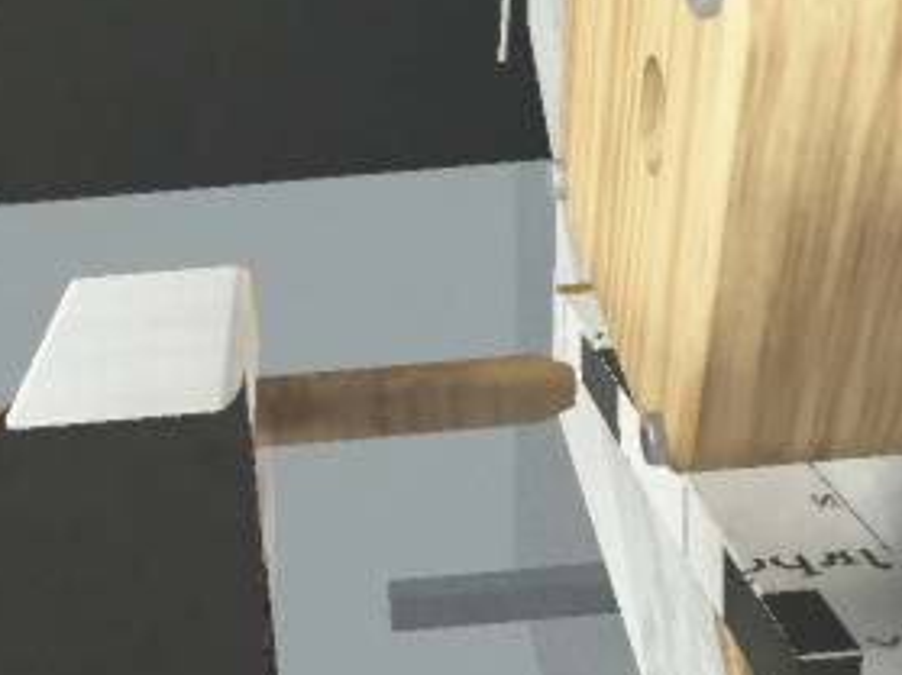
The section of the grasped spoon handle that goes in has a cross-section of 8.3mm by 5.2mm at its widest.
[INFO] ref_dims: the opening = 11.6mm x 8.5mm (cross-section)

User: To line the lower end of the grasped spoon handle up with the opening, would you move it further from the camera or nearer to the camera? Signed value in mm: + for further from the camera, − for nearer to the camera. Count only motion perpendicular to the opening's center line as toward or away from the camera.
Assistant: -19
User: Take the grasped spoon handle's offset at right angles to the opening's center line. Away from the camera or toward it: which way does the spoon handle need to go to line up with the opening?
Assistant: toward
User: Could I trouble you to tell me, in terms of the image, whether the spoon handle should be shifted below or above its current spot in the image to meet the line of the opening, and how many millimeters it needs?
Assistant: Above, 26 mm
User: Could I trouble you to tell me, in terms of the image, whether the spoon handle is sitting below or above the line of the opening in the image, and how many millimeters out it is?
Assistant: Below, 26 mm
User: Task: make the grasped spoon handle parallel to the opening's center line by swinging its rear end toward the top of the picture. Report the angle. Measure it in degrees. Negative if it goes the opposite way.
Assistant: 0
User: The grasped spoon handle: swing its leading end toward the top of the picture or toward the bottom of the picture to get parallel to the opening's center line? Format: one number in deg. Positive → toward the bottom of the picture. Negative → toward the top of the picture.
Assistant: 0
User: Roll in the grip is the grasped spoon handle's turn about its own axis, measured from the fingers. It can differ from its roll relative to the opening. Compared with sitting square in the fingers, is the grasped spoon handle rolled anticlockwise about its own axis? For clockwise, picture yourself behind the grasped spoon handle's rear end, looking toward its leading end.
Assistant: no
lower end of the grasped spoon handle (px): (573, 385)
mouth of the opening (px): (652, 116)
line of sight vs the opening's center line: 75°
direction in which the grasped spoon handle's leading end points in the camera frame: [1.00, -0.08, 0.01]
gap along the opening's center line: 6 mm
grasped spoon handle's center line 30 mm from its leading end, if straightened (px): (295, 409)
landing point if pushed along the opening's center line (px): (629, 381)
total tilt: 0°
